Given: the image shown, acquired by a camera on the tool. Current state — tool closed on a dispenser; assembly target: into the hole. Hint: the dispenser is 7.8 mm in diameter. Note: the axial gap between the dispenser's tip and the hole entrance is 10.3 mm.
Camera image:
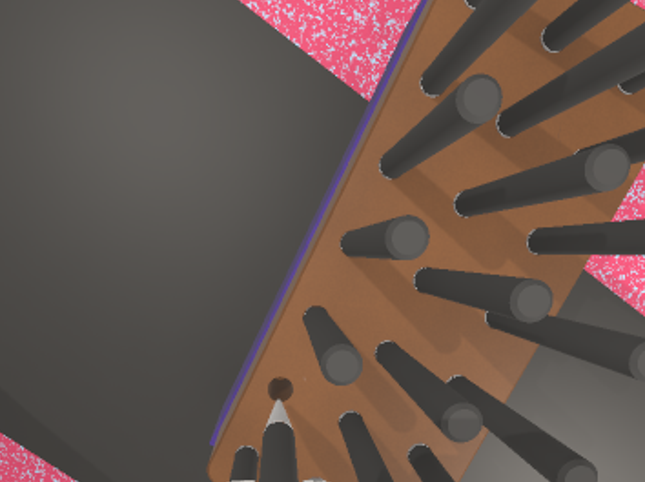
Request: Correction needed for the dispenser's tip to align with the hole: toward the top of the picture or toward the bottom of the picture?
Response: up

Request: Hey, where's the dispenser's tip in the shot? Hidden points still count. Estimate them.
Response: [278, 401]

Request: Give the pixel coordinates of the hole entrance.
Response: [280, 389]

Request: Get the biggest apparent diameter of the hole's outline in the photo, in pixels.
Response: 26 px

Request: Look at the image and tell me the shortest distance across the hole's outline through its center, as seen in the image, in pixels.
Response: 25 px

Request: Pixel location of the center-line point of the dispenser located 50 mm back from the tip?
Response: [278, 456]

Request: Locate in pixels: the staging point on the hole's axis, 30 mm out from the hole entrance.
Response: [280, 414]

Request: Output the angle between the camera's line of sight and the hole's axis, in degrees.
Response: 13 deg

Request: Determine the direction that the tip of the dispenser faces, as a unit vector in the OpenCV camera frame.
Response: [0.00, -0.21, 0.98]

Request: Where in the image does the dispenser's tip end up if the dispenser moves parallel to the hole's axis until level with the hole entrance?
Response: [278, 393]

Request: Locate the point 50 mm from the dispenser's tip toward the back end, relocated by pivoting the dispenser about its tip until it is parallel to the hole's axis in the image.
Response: [278, 456]
